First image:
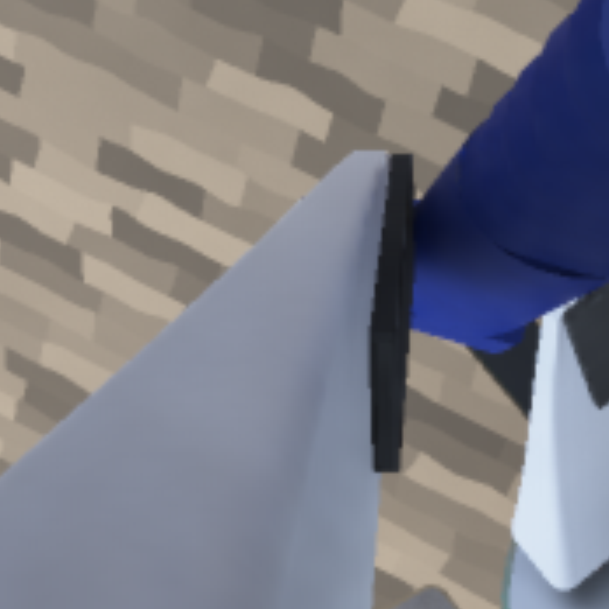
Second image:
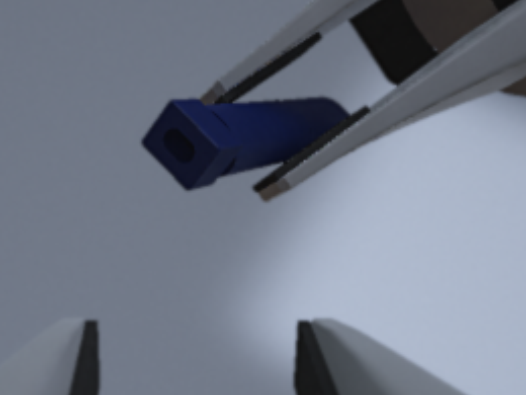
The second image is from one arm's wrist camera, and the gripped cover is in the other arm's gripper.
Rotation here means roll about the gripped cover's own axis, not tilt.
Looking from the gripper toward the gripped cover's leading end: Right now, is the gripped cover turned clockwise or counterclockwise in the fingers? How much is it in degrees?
Clockwise, 15°
